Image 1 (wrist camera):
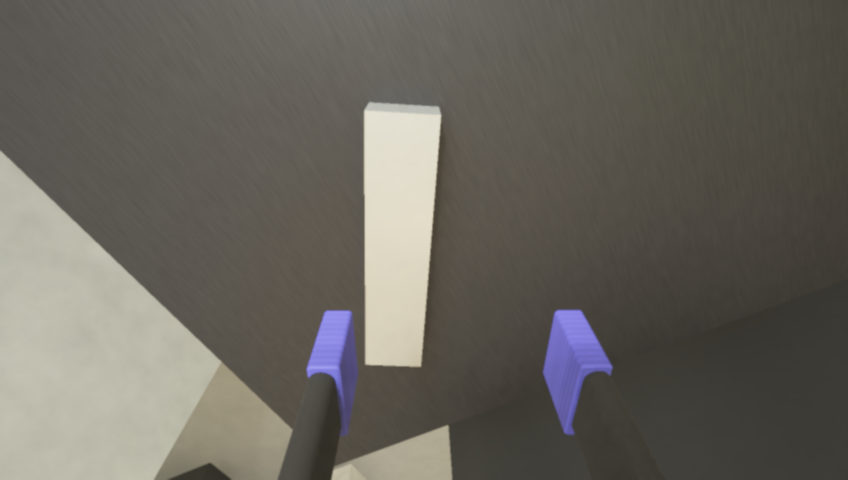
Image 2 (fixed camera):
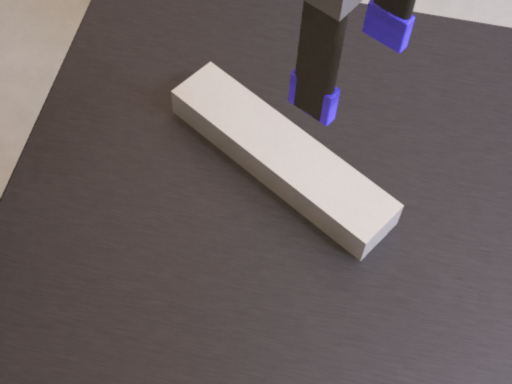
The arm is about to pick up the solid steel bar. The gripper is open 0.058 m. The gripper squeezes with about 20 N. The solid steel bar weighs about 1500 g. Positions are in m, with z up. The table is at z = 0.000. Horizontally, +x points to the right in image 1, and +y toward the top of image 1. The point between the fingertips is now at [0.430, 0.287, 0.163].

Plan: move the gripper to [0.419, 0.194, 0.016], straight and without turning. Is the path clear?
No

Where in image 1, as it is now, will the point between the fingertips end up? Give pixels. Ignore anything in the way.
[417, 301]

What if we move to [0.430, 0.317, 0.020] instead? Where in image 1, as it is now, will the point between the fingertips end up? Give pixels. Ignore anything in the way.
[436, 128]
